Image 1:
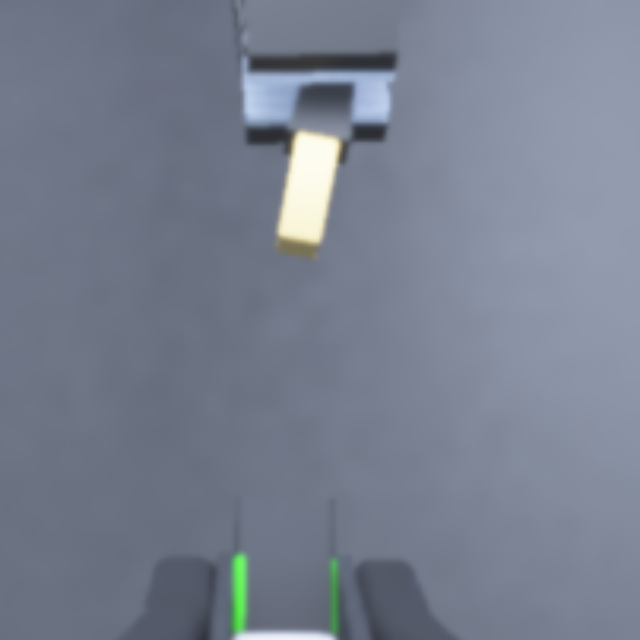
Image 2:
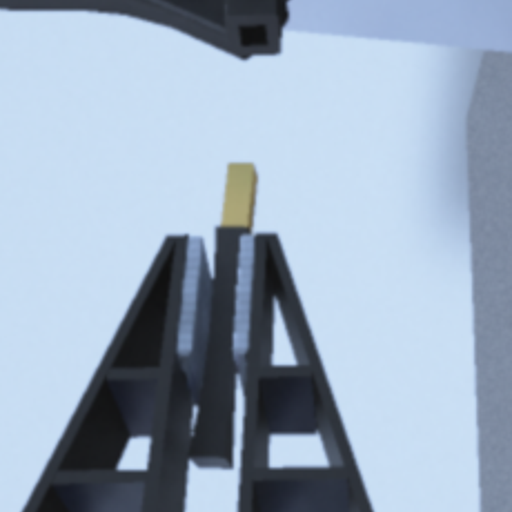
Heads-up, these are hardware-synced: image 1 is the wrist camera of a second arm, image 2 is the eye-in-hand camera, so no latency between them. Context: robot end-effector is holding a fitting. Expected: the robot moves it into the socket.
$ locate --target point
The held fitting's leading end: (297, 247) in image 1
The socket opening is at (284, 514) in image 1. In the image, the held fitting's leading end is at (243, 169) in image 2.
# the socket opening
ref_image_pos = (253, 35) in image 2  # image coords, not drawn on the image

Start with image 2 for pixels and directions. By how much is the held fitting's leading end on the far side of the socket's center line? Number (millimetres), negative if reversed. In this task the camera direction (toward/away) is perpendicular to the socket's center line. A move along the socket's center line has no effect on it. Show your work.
Image 2: tip at (243, 169), socket at (253, 35)
Image 1: tip at (297, 247), socket at (284, 514)
Let g be the gap along the axis, d the offset away from image 2's camera, and s the offset to the right in image 2
s ≈ -0.3 mm
In image 2 it looks 19.6 mm out along the axis: 0.68 g + 0.74 d = 19.6
In image 1 it looks 1.1 mm across the axis (right is positive): 0.99 d + 0.13 s = 1.1
Solving: g = 27.6 mm, d = 1.2 mm
So: 1.2

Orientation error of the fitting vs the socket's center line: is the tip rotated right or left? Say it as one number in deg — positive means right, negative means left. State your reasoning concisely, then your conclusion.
Tip at (243, 169)
30 mm back along its center line: (222, 356)
If it were straight, that would be at (232, 341)
The difference has a component of 8.9 px left
At about 7.38 px/mm, that's 8.9 / 7.38 = 1.2 mm
Its back end leans asin(1.2 / 30) = 2° that way, so its tip points right
So: 2

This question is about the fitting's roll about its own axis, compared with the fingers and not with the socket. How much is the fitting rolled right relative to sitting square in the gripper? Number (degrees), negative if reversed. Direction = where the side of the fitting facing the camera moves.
-3

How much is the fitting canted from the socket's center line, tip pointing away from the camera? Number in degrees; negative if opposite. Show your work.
If it were straight, the fitting would be seen about 50° from end-on
It's seen about 60° from end-on
Its back end leans 60 - 50 = 10° away from the camera, so its tip points towards the camera
So: -10

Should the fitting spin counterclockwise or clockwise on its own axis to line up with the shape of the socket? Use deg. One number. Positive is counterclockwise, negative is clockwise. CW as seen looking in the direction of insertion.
-3
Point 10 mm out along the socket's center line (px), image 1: (284, 414)
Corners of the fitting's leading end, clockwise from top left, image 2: (227, 162), (254, 162), (258, 175), (232, 175)
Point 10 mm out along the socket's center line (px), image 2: (250, 79)
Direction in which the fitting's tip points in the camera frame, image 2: [0.05, -0.92, 0.39]
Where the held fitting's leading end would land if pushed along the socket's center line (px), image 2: (251, 40)
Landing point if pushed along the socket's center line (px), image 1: (296, 513)
